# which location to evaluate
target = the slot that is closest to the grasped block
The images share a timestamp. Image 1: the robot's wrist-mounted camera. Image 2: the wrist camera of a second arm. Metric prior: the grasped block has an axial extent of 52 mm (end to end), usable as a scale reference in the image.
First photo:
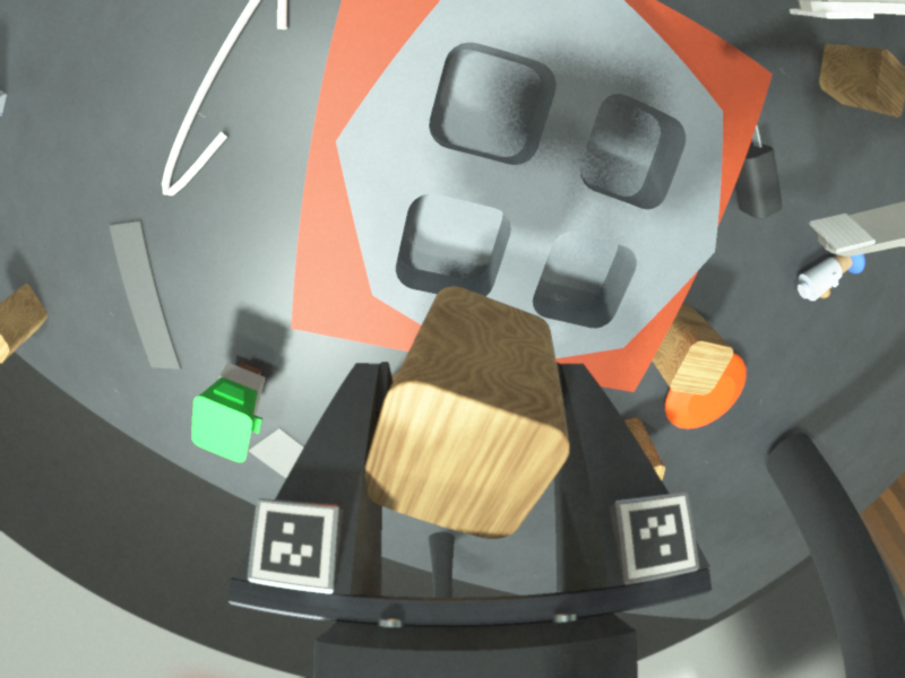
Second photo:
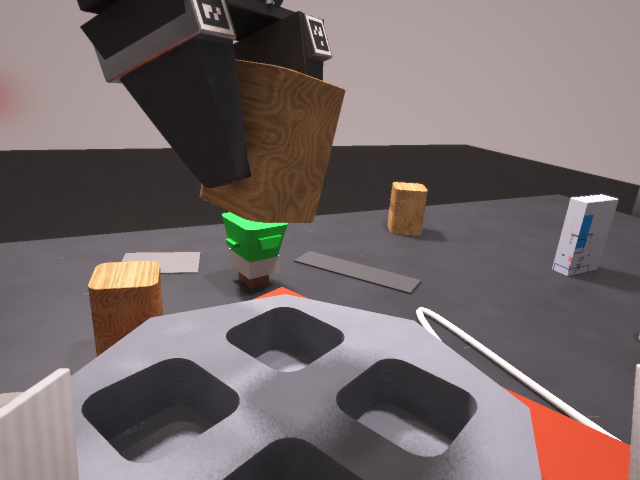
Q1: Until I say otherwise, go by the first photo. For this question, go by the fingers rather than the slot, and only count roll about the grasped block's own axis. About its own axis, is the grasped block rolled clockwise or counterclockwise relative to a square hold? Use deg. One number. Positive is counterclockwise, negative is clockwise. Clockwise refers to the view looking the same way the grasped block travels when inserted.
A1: -18
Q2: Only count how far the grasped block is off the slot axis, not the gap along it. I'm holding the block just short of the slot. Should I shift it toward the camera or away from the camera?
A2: I should shift it toward the camera.
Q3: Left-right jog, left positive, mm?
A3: 4.0 mm
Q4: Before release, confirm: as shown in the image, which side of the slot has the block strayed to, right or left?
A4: Right
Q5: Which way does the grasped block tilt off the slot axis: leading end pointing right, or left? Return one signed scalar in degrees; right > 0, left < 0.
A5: +9
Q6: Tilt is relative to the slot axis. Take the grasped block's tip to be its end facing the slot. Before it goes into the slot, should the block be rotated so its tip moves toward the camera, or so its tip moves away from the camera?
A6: It should be rotated so its tip moves toward the camera.
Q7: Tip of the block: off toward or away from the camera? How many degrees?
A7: Away, 8°
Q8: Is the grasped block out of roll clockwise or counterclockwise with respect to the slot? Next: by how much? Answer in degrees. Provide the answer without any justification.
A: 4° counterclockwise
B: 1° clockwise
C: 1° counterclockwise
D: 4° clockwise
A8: D
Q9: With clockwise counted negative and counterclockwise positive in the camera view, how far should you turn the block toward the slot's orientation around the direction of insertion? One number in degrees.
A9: +4°
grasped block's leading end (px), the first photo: (478, 353)
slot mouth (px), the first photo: (452, 249)
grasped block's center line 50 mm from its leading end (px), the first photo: (458, 468)
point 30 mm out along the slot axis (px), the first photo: (455, 280)
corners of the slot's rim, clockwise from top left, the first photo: (412, 188), (517, 214), (487, 305), (391, 285)
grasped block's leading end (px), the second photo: (257, 209)
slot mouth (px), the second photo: (285, 335)
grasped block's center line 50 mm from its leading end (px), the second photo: (284, 79)
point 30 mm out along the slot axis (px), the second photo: (288, 273)
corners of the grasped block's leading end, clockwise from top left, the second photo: (192, 194), (262, 198), (320, 223), (250, 222)
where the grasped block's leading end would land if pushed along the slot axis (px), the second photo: (255, 333)
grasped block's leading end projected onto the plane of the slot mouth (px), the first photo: (466, 277)
